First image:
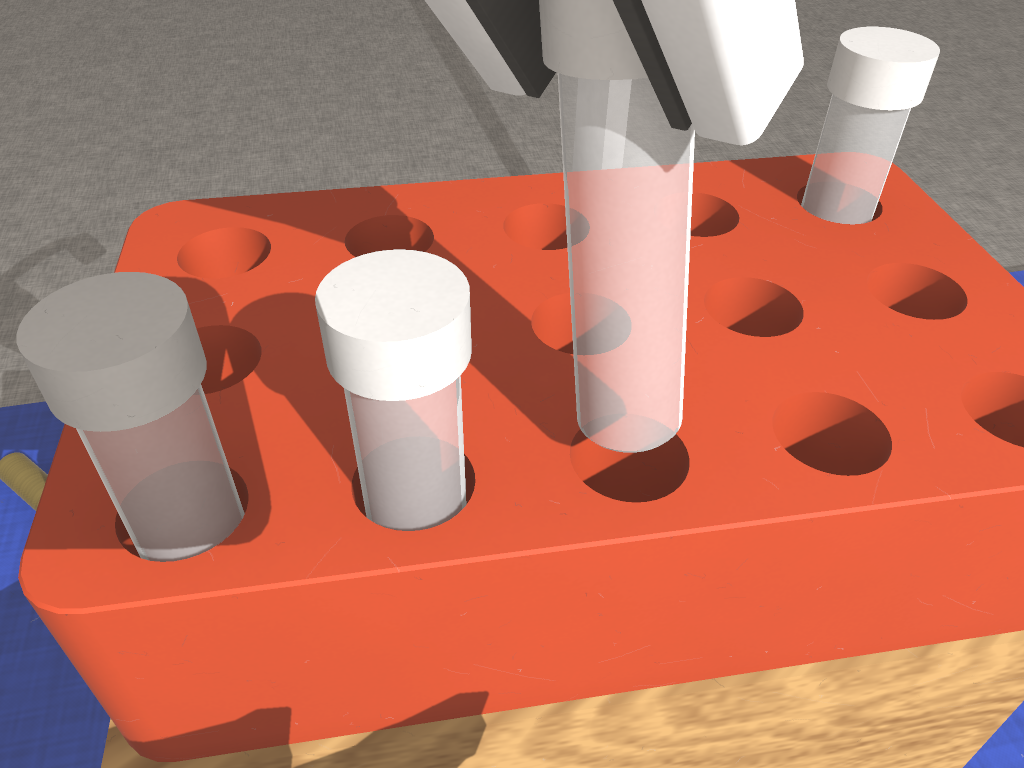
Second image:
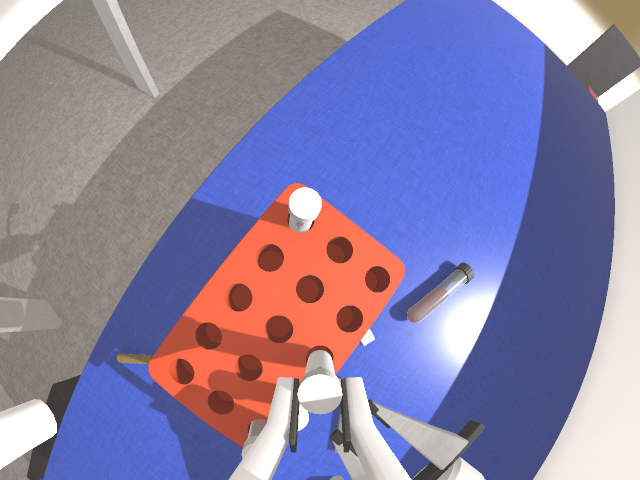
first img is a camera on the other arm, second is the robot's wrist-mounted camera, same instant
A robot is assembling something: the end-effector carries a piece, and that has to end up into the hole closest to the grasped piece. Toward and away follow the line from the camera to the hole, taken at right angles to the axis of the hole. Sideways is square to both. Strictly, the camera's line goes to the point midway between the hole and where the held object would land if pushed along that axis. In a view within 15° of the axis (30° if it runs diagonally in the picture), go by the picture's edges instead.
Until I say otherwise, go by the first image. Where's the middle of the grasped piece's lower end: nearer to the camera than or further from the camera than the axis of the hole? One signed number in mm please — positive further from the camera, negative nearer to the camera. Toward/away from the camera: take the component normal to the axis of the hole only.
0
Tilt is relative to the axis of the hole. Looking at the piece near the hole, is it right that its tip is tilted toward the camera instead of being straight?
Yes
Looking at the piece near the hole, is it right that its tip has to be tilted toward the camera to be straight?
No
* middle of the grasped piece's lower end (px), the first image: (629, 421)
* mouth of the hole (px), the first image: (629, 455)
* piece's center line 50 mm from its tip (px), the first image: (627, 88)
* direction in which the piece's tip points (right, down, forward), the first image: [0.09, 0.79, 0.60]
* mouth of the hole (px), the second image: (319, 358)
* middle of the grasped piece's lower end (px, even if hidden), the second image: (319, 361)
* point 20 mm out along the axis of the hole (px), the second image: (324, 366)
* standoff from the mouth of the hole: 7 mm
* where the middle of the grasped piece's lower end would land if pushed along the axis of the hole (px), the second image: (318, 359)
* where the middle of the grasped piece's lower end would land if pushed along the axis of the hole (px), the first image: (624, 452)
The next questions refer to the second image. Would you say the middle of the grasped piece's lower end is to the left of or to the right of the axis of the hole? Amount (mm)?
left, 1 mm
